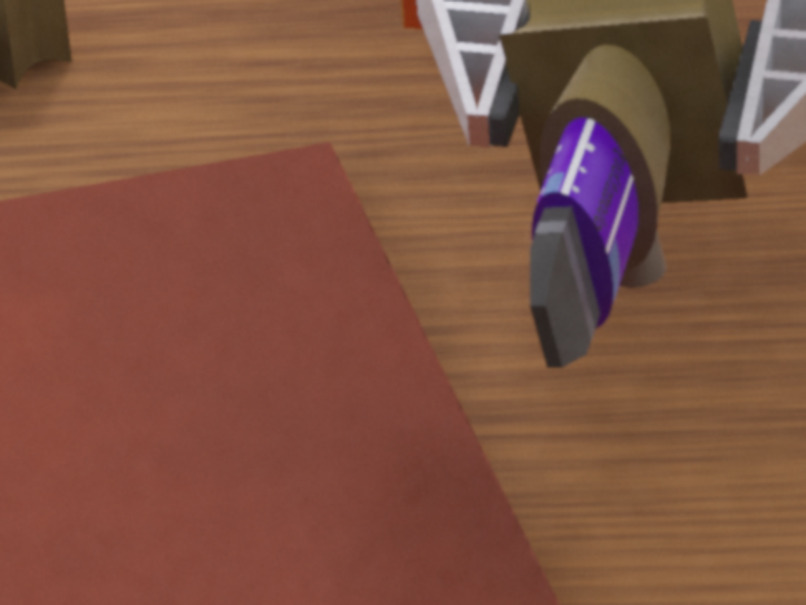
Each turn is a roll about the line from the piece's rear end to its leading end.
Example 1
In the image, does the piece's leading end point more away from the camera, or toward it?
toward
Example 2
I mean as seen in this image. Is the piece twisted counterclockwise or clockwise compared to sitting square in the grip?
counterclockwise
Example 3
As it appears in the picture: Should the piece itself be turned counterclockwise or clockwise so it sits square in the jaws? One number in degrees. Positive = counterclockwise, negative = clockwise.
-11.2
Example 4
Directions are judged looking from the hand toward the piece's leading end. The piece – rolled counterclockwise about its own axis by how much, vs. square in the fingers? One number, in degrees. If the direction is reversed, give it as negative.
-11.2
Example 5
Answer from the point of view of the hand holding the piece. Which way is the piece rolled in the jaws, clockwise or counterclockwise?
clockwise
